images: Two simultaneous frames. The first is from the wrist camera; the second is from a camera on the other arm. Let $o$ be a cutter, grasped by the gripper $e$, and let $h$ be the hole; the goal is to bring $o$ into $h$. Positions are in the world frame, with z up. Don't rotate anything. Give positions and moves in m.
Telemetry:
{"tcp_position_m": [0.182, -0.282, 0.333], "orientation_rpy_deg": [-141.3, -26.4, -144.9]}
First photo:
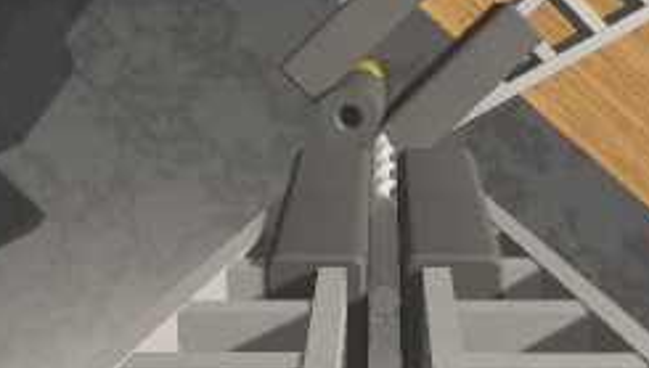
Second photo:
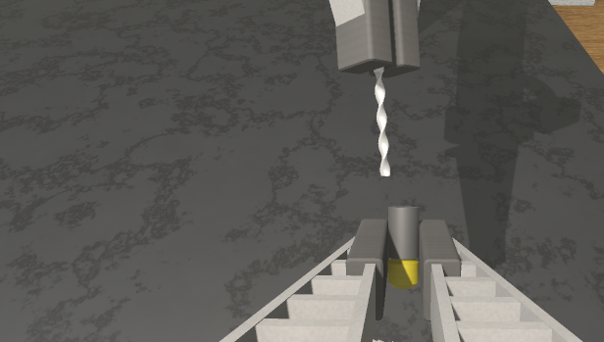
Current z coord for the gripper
0.333
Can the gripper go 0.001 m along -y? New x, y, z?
[0.182, -0.283, 0.333]
